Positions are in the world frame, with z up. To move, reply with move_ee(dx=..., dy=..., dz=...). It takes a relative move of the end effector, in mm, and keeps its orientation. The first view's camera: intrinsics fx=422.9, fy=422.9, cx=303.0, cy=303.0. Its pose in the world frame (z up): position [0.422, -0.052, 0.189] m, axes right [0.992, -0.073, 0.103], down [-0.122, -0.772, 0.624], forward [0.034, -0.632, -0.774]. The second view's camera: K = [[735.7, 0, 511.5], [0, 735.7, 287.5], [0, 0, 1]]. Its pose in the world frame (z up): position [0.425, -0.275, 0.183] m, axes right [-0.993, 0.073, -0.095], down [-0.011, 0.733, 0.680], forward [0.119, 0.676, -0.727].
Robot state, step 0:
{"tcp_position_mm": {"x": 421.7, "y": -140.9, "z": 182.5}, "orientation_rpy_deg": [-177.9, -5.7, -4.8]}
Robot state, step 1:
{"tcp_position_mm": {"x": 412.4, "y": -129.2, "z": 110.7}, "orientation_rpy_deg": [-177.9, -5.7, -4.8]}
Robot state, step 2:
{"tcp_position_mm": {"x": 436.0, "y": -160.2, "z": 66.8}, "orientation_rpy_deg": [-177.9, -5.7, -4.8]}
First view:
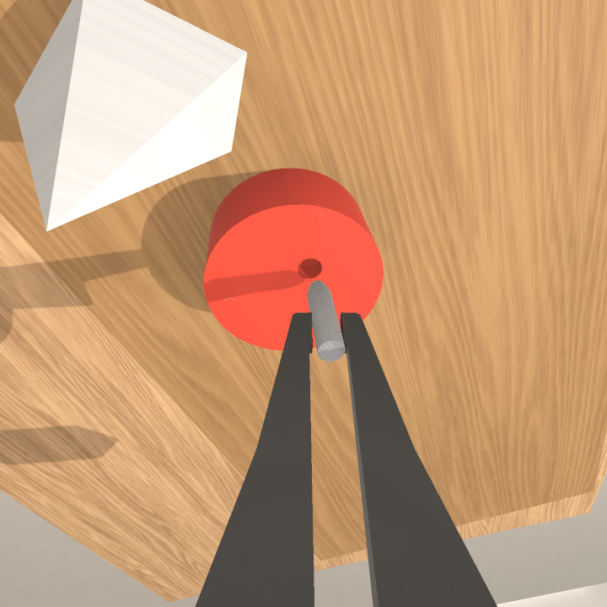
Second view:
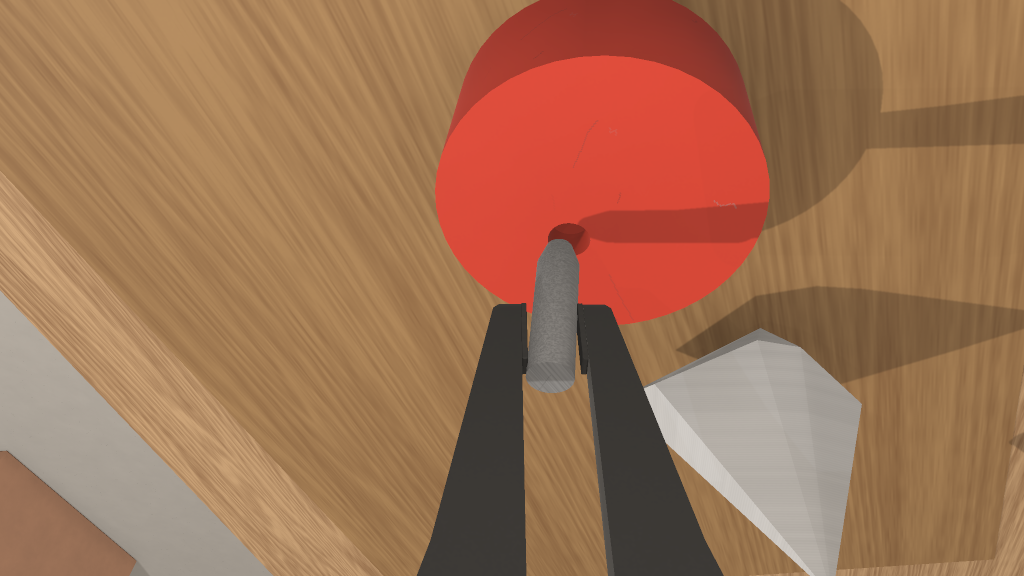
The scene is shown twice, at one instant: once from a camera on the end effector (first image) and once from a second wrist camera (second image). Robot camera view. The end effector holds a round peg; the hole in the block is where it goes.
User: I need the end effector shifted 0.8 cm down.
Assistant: move_ee(dx=0.0, dy=0.0, dz=-8.0)
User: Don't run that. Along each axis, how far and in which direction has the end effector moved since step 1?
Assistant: {"x": 23.6, "y": -31.0, "z": -43.9}
